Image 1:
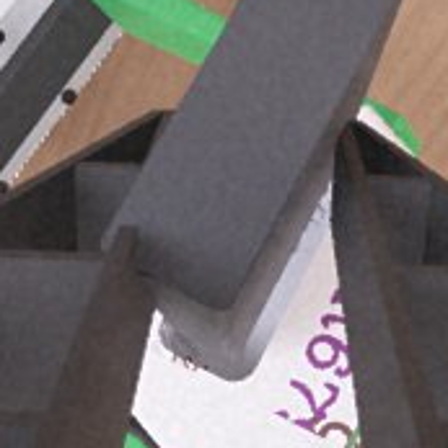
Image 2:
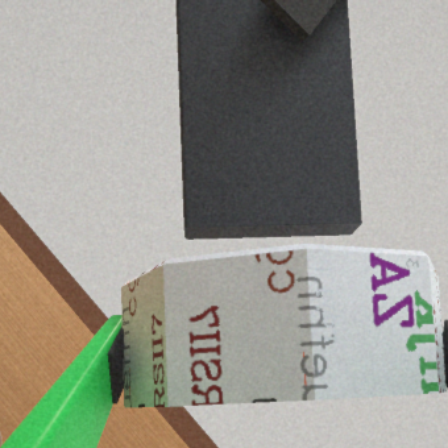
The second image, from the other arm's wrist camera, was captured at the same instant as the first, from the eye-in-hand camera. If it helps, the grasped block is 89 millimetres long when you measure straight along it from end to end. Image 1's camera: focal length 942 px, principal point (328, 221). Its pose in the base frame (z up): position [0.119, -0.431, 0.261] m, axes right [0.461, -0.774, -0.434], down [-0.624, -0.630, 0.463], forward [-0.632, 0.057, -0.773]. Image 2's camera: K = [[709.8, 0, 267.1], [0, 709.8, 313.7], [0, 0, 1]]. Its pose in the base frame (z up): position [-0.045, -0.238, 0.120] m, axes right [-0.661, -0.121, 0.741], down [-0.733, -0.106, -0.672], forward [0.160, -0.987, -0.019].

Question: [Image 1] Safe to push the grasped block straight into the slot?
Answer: Yes. It's lined up and straight, so push it straight in.
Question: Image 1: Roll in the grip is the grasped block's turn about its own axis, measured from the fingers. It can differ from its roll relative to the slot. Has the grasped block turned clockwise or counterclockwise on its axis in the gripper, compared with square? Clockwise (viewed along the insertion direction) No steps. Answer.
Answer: clockwise
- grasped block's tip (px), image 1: (258, 241)
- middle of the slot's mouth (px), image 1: (258, 251)
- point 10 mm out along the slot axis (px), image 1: (258, 242)
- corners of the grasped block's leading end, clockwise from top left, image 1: (280, 127), (342, 159), (236, 362), (171, 329)
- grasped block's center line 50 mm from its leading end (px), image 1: (263, 179)
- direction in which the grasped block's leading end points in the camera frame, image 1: [-0.09, 0.19, 0.98]
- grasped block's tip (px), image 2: (271, 231)
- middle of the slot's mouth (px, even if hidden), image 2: (274, 272)
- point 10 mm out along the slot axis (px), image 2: (272, 233)
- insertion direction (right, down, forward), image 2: [0.05, 0.99, -0.11]
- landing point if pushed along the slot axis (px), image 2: (274, 272)
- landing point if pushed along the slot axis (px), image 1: (258, 251)
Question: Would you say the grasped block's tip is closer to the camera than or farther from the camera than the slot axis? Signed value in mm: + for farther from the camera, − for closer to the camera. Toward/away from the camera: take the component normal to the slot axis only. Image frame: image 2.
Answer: 0.0
